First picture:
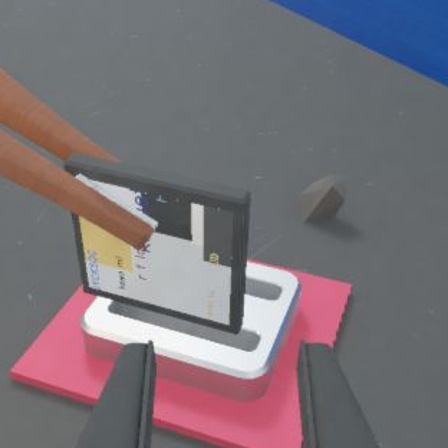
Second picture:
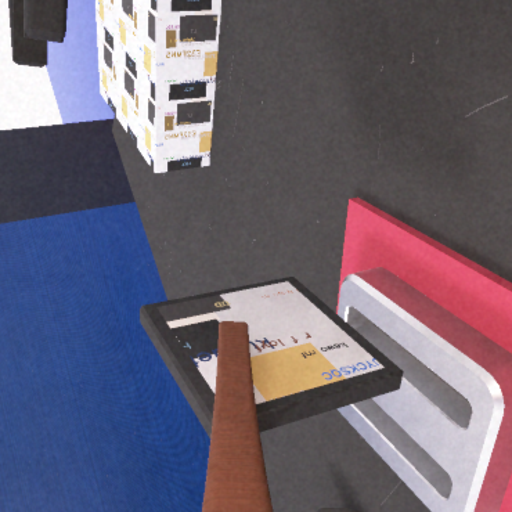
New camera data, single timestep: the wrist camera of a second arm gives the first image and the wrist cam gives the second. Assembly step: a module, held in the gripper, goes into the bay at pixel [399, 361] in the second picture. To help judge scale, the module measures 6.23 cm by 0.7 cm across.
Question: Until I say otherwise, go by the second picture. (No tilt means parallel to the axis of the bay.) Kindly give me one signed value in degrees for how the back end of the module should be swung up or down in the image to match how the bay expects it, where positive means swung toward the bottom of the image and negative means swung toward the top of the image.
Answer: +2°
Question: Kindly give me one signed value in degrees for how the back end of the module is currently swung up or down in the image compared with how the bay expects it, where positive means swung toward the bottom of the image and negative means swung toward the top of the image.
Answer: -2°
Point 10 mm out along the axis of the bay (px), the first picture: [182, 304]
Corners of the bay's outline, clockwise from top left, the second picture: [347, 303], [472, 405], [465, 433], [344, 327]
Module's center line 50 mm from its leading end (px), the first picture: [155, 198]
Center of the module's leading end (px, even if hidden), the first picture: [161, 308]
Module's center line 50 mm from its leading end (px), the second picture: [201, 359]
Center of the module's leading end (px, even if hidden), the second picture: [342, 325]
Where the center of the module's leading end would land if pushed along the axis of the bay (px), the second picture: [407, 307]
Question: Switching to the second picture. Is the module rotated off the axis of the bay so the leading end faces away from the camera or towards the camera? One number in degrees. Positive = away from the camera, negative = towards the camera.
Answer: 1
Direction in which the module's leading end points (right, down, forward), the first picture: [-0.02, 0.78, 0.63]
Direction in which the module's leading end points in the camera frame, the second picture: [0.90, -0.17, 0.40]
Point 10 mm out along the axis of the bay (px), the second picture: [377, 368]
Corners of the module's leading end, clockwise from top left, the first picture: [92, 284], [240, 325], [236, 334], [86, 293]
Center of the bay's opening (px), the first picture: [182, 322]
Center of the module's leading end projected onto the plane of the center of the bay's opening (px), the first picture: [163, 359]
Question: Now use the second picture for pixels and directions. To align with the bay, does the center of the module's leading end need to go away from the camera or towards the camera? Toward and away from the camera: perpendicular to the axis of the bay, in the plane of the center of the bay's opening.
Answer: Away
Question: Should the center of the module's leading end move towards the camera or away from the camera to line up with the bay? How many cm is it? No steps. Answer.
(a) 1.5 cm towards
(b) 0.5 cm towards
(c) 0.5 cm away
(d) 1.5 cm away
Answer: d
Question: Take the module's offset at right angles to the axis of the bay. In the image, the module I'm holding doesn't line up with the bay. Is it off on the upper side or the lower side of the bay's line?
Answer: upper
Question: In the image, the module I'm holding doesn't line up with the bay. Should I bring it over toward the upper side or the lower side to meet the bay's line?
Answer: lower
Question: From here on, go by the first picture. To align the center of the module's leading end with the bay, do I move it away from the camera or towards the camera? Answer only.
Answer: Away
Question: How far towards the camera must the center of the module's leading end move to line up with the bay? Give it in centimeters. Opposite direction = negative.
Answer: -2.1
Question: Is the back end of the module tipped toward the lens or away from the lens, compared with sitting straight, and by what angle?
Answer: Toward the lens, 2°
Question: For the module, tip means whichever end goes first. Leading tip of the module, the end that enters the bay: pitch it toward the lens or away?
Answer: Toward the lens
